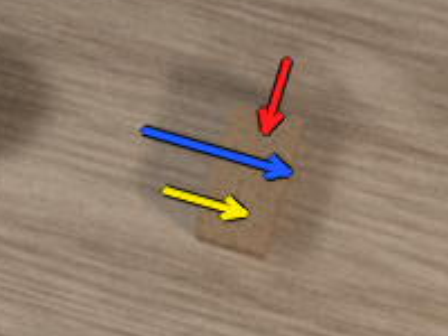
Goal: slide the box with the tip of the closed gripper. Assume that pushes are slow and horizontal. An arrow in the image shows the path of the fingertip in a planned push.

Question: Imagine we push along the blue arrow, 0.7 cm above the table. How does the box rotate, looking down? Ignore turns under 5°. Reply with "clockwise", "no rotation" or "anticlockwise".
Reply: clockwise
